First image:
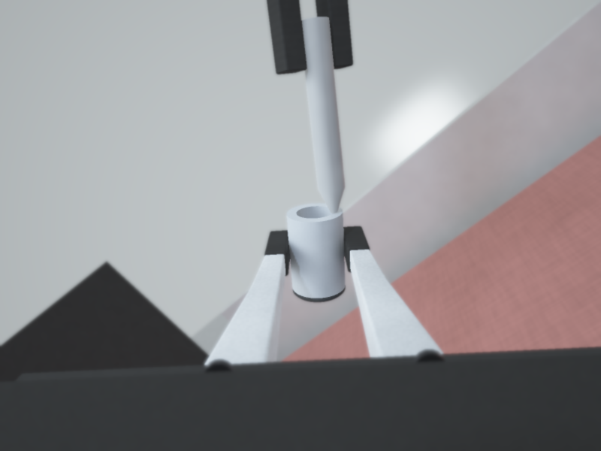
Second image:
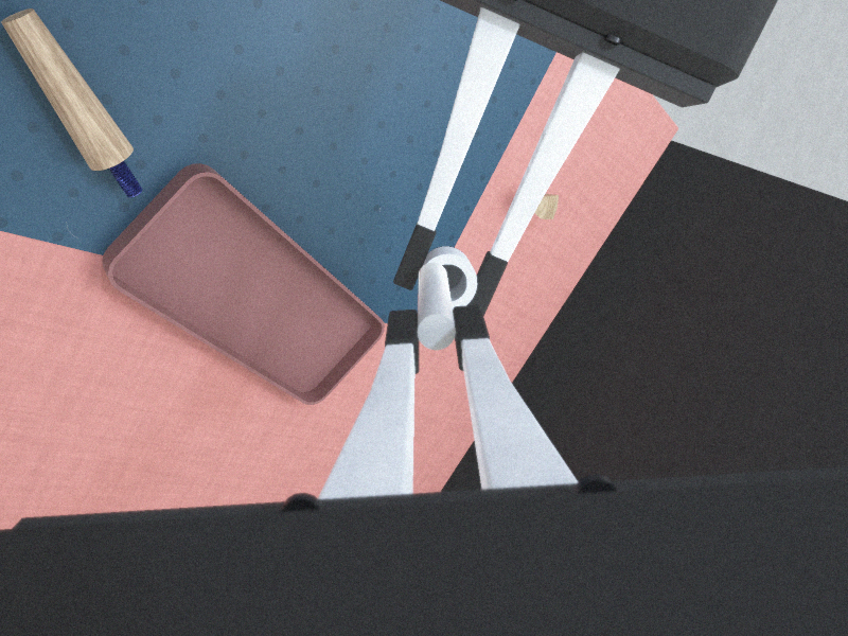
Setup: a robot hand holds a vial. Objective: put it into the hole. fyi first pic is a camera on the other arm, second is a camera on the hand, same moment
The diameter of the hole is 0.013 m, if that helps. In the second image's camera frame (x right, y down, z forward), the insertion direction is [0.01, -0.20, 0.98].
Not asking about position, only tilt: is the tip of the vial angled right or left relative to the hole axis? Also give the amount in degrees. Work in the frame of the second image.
1° left
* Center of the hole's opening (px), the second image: (448, 283)
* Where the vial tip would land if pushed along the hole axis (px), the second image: (432, 269)
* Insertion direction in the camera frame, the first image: [0.07, 0.93, 0.36]
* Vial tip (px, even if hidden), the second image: (432, 269)
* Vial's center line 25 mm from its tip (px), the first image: (326, 139)
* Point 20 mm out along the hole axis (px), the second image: (450, 292)
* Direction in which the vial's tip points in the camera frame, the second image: [0.00, -0.32, 0.95]
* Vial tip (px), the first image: (334, 212)
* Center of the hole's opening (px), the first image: (314, 212)
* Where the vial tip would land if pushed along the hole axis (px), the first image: (334, 212)

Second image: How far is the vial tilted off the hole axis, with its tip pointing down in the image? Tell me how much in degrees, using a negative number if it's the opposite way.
-7
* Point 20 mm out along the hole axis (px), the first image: (311, 155)

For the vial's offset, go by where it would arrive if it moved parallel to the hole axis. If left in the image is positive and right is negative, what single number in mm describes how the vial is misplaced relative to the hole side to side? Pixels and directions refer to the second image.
+5.4 mm

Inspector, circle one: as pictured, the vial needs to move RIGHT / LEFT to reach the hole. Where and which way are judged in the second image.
Right
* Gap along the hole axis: 0.3 mm

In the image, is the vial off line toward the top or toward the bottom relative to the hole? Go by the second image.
Toward the top

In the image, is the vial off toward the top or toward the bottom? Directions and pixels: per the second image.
Top
